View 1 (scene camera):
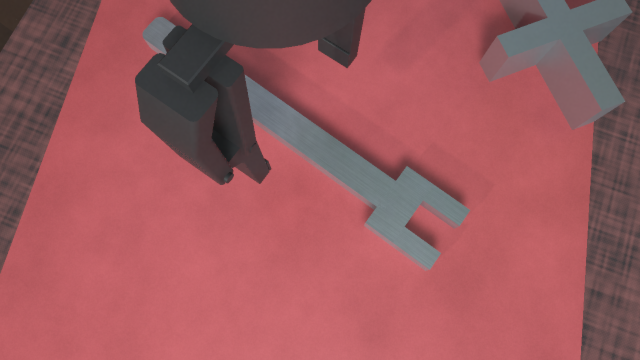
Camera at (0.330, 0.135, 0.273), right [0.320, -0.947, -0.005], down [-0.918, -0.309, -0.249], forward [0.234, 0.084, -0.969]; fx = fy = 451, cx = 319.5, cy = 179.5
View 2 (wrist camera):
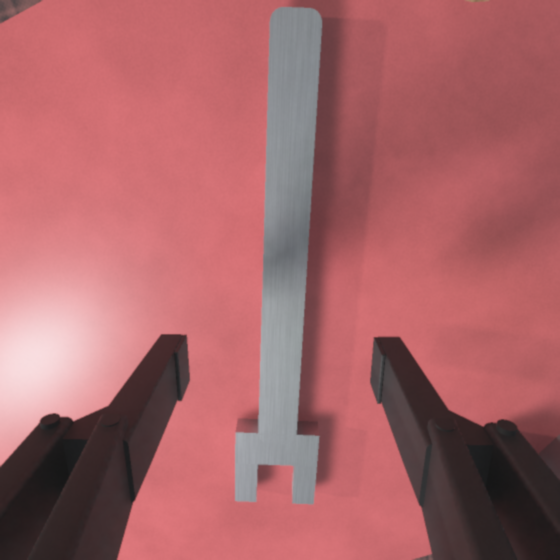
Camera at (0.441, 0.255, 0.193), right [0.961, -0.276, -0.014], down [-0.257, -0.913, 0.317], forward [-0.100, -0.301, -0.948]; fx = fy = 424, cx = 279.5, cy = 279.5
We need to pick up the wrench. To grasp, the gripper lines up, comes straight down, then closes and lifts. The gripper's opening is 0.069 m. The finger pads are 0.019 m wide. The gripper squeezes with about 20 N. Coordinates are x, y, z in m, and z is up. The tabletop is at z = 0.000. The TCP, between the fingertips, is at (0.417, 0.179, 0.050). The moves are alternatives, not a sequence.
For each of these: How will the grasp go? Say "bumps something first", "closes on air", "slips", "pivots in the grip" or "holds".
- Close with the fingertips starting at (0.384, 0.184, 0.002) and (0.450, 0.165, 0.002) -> holds
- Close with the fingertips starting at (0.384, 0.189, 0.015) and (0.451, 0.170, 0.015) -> closes on air
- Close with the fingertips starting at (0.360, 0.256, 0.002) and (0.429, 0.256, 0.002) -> bumps something first
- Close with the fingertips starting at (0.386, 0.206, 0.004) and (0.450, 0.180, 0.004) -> holds
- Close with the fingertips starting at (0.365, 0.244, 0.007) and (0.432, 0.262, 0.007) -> bumps something first
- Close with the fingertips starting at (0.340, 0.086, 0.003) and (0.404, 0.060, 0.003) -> pivots in the grip
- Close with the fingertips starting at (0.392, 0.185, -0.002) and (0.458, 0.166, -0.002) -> bumps something first
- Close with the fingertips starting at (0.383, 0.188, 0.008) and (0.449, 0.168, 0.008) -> holds
